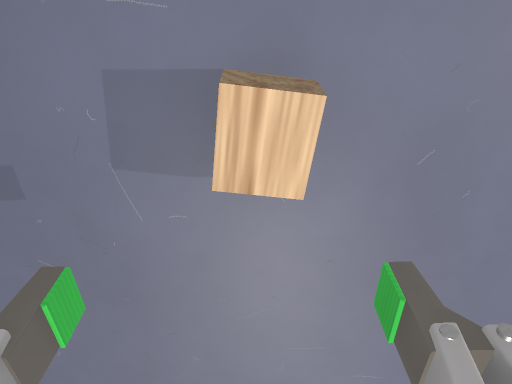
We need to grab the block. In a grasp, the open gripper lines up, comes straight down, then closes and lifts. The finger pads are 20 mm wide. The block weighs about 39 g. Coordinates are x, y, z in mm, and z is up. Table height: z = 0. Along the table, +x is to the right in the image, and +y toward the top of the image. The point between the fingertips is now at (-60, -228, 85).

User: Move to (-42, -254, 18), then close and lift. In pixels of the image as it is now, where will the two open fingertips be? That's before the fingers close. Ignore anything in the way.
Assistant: (176, 228) and (365, 226)

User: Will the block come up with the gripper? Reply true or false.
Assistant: false

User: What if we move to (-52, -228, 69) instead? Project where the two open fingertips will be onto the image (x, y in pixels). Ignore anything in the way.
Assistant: (119, 256) and (387, 252)

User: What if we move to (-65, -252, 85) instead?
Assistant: (81, 332) and (353, 328)
